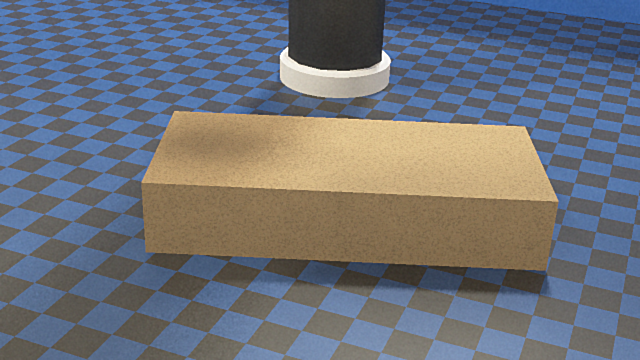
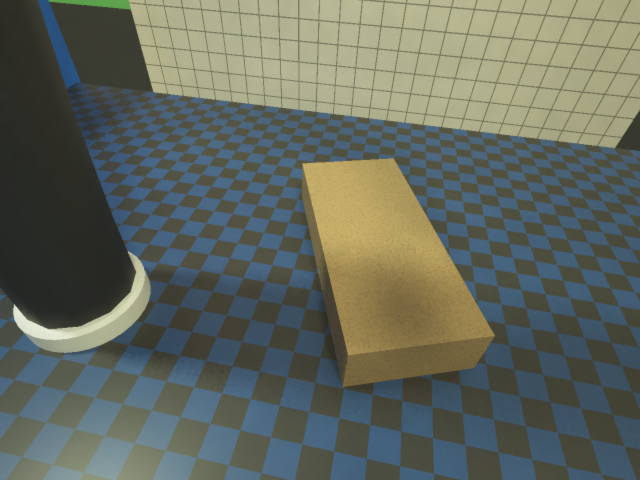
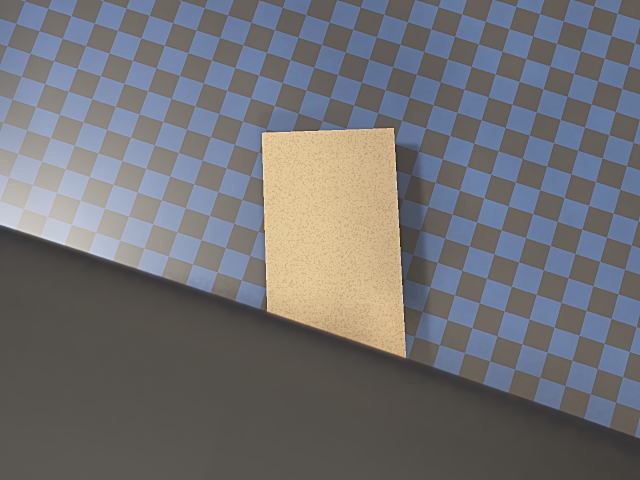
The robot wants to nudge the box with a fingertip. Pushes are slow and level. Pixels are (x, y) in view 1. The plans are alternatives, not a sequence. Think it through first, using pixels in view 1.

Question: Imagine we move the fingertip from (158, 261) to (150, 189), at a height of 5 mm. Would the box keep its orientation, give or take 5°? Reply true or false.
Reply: Center of mass: (347, 185)
Looking along the push, its line passes 111 mm left of the center of mass.
Pushing on the left turns it clockwise.
Answer: false

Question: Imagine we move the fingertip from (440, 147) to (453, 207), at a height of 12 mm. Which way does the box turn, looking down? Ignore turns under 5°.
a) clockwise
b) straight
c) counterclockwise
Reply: Center of mass: (347, 185)
Looking along the push, its line passes 62 mm left of the center of mass.
Pushing on the left turns it clockwise.
Answer: a

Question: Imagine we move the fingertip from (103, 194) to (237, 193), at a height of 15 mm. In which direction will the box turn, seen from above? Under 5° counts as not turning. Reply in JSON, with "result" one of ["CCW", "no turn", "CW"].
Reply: Center of mass: (347, 185)
Looking along the push, its line passes 3 mm left of the center of mass.
That leaves almost no lever to turn it.
Answer: {"result": "no turn"}

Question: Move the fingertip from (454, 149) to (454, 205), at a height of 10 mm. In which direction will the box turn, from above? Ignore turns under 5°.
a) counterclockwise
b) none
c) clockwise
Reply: Center of mass: (347, 185)
Looking along the push, its line passes 63 mm left of the center of mass.
Pushing on the left turns it clockwise.
Answer: c

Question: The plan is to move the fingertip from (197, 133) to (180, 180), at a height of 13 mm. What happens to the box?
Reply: Center of mass: (347, 185)
Looking along the push, its line passes 99 mm right of the center of mass.
Pushing on the right turns it counterclockwise.
Answer: It slides, and turns counterclockwise by about 20° (seen from above).
